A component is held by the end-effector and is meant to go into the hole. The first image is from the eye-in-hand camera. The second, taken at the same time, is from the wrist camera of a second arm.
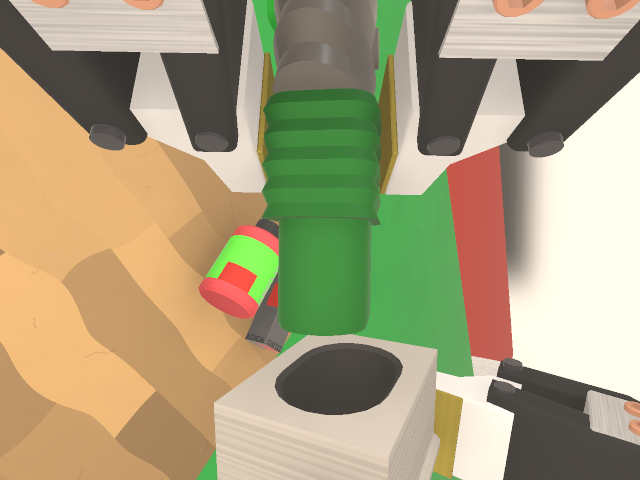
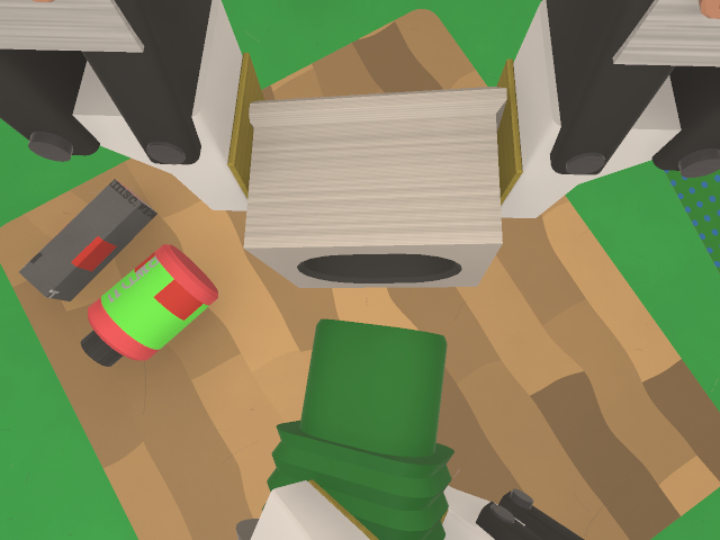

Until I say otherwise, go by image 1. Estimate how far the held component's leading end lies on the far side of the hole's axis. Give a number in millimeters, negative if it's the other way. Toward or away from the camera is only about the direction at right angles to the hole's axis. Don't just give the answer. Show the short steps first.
Image 1: tip at [326, 321], hole at [341, 372]
Image 2: tip at [381, 327], hole at [378, 270]
Let g be the gap along the axis, d the offset away from image 1's camera, and s the offset to the right in image 1
s ≈ -3.1 mm
In image 1 it looks 9.6 mm out along the axis: 0.89 g + 0.45 d + 0.01 s = 9.6
In image 2 it looks 0.6 mm across the axis (right is positive): -0.86 d - 0.51 s = 0.6
Solving: g = 10.2 mm, d = 1.1 mm
Answer: +1.1

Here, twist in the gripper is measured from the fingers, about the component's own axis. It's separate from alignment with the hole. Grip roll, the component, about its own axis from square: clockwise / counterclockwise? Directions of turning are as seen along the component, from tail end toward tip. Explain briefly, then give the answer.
Across its tip, its midline runs from [287, 319] to [366, 323]
Square in the fingers, that would run from [285, 320] to [366, 321]
So it's rolled about 9° clockwise
Answer: clockwise

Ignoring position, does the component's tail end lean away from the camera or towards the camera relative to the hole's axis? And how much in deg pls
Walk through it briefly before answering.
If it were straight, the component would be seen about 70° from end-on
It's seen about 78° from end-on
Its tail end leans 78 - 70 = 8° away from the camera, so its tip points towards the camera
Answer: away, 8 degrees

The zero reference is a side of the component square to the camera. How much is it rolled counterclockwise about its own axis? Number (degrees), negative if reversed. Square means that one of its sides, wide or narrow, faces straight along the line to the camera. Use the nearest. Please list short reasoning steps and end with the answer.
Across its tip, its midline runs from [287, 319] to [366, 323]
Square to the camera, that would run from [285, 320] to [366, 321]
So it's rolled about 9° clockwise
Answer: -9

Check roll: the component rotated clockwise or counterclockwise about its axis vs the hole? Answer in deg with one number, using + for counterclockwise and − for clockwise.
+17
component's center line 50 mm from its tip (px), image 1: [329, 70]
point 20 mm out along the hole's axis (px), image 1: [342, 275]
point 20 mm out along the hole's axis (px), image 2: [377, 381]
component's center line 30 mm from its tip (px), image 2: [357, 496]
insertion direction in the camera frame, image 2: [0.02, -0.98, 0.22]
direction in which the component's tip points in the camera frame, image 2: [0.14, -0.98, 0.16]
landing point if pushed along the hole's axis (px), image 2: [381, 274]
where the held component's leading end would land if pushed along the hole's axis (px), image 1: [326, 369]
